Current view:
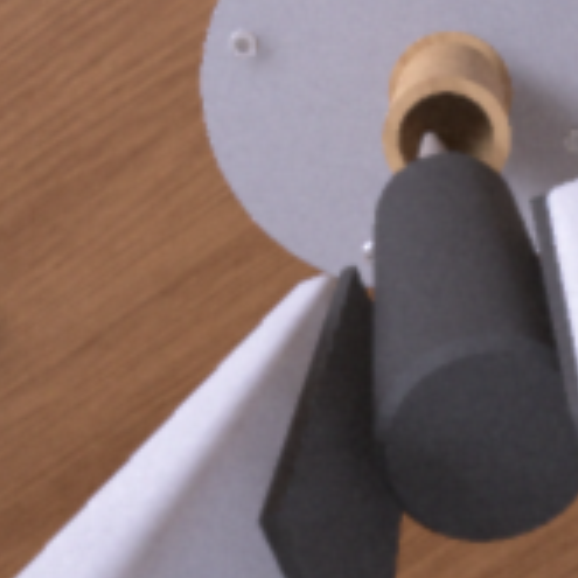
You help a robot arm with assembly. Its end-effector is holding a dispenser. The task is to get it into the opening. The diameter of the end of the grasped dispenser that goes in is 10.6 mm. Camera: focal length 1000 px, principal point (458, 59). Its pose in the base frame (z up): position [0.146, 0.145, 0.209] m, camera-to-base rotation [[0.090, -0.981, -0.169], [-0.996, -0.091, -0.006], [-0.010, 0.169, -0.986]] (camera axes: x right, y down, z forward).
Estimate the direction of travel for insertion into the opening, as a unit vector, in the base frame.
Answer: [0.00, 0.00, -1.00]

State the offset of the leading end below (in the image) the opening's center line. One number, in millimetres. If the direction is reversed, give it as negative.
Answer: -1

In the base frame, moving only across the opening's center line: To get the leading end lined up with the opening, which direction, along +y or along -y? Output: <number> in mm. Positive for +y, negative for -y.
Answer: -2

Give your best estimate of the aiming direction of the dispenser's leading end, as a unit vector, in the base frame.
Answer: [0.02, 0.09, -1.00]

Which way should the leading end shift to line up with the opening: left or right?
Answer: Right

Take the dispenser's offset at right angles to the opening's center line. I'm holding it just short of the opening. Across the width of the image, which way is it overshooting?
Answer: To the left.

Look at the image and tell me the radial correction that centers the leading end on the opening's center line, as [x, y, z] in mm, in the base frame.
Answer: [-0.6, -2.5, 0.0]

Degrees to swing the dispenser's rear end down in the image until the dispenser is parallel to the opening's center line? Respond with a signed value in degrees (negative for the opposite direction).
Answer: -2

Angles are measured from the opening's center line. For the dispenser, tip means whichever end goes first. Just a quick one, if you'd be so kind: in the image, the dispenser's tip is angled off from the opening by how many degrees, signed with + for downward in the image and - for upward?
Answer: -2°

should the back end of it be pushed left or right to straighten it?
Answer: left

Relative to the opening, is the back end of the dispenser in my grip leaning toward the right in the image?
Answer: Yes

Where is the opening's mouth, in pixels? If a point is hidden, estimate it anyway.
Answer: (446, 139)

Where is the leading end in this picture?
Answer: (430, 139)

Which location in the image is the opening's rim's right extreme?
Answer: (495, 139)

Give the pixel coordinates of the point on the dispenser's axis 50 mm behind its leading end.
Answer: (454, 263)

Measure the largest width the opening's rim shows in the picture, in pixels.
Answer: 98 px

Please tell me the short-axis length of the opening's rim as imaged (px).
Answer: 94 px

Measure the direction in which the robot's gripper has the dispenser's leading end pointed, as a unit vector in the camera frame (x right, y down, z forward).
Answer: [-0.08, -0.20, 0.98]

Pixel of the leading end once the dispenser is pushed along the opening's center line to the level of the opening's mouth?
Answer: (431, 134)
